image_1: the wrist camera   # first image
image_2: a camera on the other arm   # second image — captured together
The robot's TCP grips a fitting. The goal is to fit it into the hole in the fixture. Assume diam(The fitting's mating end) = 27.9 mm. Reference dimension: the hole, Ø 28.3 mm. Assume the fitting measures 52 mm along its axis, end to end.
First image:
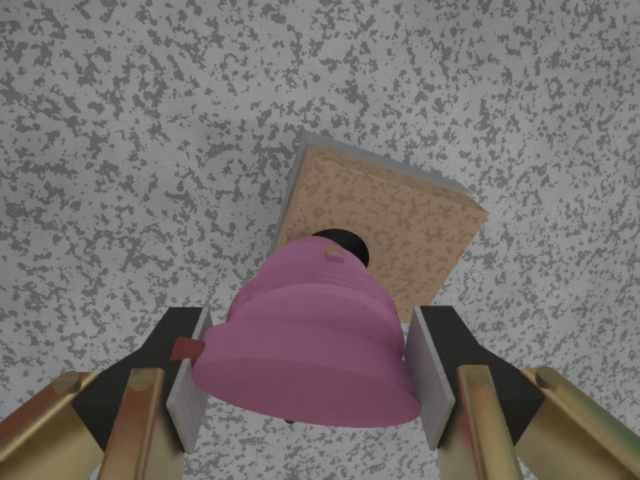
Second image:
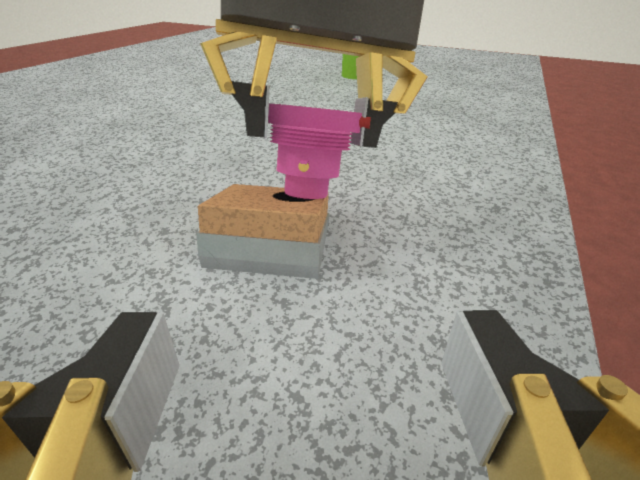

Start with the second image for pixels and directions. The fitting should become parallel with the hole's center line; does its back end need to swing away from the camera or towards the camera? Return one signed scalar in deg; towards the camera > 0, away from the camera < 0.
3
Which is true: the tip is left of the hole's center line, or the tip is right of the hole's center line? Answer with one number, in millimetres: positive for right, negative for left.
7.2
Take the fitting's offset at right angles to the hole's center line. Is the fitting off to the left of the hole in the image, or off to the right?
It's off to the right.
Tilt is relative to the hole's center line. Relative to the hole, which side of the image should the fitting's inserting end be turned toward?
Right
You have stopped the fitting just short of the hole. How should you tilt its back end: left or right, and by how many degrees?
Left, 3°
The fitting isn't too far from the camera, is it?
Yes, it is.
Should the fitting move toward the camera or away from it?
toward
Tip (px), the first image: (312, 266)
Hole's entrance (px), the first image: (332, 261)
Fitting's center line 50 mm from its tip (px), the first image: (313, 388)
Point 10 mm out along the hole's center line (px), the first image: (335, 277)
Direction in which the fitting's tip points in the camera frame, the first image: [-0.02, -0.54, 0.84]
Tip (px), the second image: (305, 194)
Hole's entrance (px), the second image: (294, 196)
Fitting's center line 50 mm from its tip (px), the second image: (313, 111)
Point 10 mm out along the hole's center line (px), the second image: (295, 180)
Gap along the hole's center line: 1.1 mm
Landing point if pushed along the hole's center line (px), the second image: (305, 195)
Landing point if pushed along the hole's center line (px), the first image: (312, 264)
